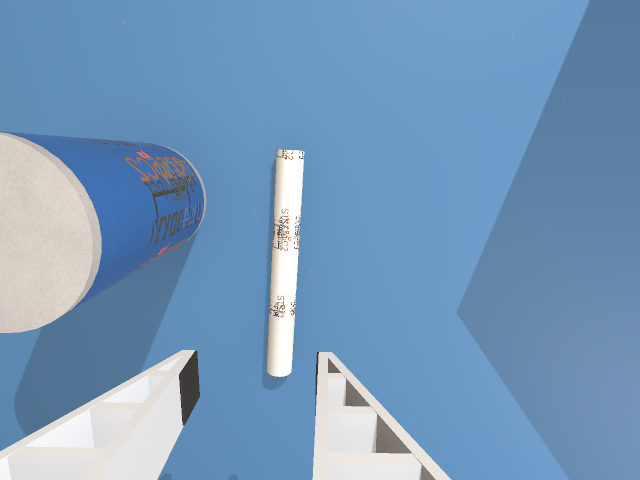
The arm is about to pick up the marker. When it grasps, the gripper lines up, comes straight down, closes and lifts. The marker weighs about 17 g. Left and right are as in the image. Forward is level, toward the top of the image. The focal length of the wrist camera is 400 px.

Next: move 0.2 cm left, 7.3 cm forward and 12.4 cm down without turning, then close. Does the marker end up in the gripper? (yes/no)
yes

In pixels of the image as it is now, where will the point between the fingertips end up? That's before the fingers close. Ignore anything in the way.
(287, 149)

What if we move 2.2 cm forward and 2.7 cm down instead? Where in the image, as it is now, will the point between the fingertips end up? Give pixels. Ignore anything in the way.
(267, 283)

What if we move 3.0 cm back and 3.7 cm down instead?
(274, 392)

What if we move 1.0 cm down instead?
(262, 359)

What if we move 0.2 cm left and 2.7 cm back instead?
(252, 447)
